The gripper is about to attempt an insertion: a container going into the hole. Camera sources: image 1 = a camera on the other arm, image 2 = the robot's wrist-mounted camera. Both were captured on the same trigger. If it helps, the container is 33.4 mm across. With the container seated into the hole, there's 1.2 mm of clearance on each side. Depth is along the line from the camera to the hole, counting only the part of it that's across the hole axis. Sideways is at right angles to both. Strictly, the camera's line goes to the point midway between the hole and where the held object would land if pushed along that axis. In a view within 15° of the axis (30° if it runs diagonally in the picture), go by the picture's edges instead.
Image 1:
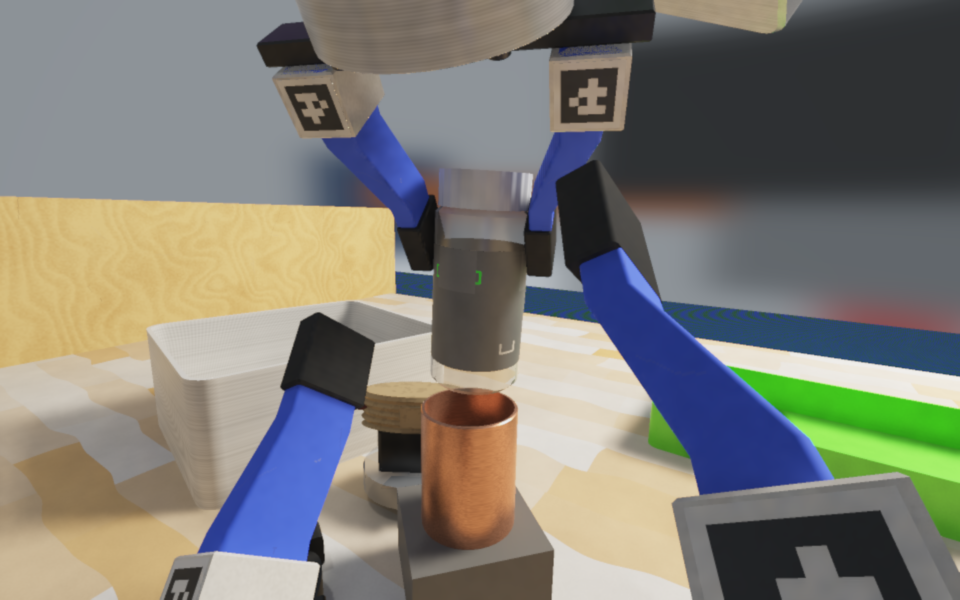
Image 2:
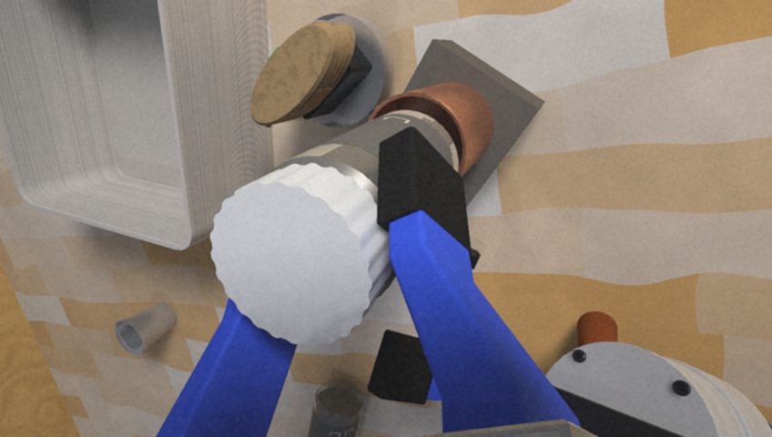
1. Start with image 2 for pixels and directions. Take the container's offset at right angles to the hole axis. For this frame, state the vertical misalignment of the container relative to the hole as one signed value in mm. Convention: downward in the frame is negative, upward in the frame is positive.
-3 mm

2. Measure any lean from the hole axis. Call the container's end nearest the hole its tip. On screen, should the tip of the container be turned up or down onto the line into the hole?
down

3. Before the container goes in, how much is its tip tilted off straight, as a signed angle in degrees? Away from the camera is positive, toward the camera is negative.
+3°

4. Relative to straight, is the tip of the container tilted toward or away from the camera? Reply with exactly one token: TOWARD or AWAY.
AWAY

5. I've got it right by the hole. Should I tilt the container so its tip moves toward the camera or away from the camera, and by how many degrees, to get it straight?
Tip toward the camera, 3°

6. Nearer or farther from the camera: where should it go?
farther
